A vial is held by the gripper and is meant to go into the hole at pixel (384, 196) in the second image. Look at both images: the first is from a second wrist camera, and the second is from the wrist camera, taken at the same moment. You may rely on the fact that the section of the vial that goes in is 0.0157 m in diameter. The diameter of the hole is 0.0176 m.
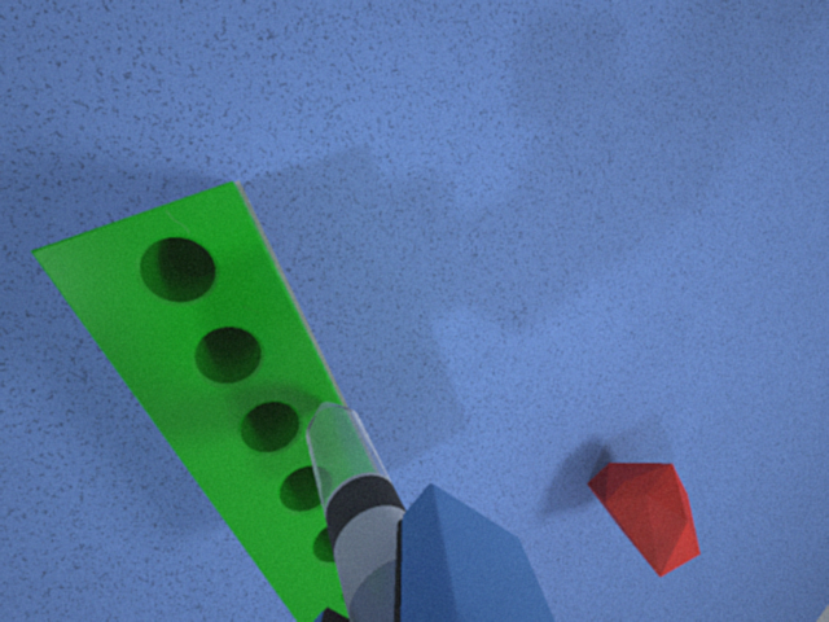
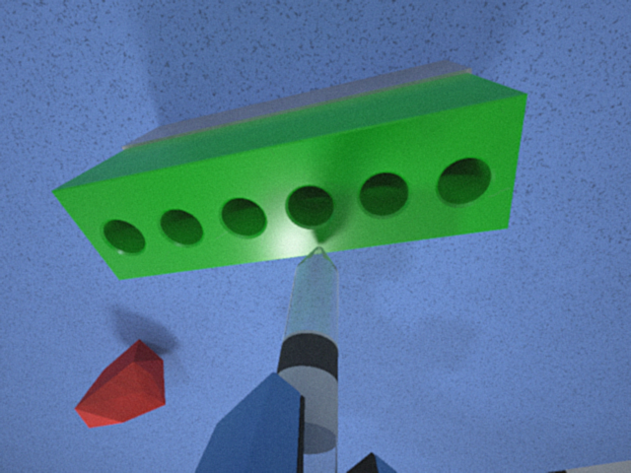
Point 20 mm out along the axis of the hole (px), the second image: (392, 226)
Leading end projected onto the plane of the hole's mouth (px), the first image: (323, 402)
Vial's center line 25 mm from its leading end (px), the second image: (314, 296)
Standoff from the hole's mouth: 3.3 mm
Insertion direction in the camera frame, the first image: [-0.37, -0.24, 0.90]
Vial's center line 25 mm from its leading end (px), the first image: (342, 453)

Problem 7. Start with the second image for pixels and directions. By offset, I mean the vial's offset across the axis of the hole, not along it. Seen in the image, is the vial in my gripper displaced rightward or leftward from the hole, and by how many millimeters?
Leftward, 25.6 mm
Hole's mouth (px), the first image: (228, 356)
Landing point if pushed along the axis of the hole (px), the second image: (319, 245)
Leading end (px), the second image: (318, 250)
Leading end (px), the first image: (325, 407)
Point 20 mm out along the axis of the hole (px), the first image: (225, 386)
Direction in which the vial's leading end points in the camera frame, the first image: [-0.37, -0.24, 0.90]

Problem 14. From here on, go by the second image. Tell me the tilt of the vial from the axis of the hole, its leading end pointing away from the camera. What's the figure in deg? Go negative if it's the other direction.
0

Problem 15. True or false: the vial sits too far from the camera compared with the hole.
True
